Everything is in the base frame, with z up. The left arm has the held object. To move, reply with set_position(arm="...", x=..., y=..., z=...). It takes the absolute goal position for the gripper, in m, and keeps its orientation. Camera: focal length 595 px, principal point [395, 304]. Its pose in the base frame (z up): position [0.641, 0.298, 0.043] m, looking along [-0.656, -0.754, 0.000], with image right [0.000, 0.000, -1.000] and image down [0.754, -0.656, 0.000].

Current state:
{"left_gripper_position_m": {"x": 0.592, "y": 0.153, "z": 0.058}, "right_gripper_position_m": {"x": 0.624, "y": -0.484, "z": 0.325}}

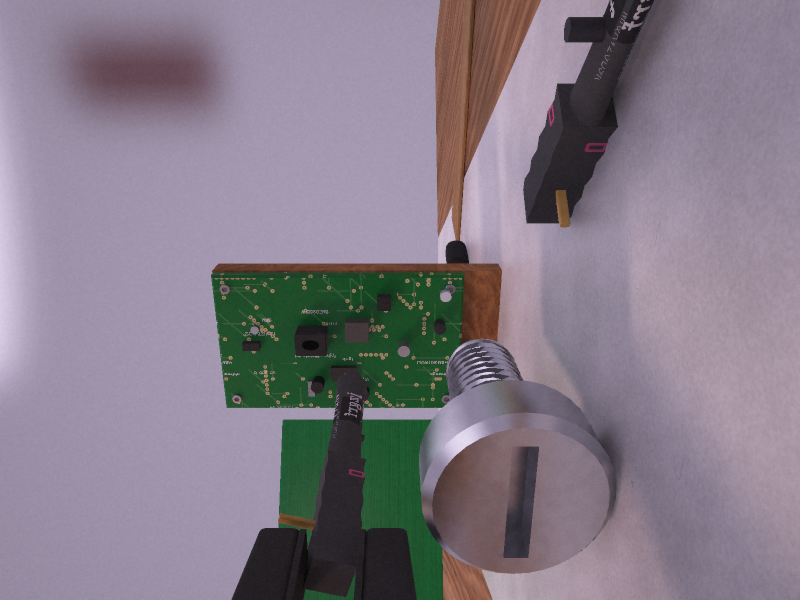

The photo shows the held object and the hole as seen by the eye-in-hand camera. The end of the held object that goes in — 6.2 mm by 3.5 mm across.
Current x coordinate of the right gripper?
0.624
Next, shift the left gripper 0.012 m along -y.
set_position(arm="left", x=0.592, y=0.141, z=0.058)
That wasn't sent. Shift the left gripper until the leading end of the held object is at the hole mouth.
set_position(arm="left", x=0.571, y=0.141, z=0.077)
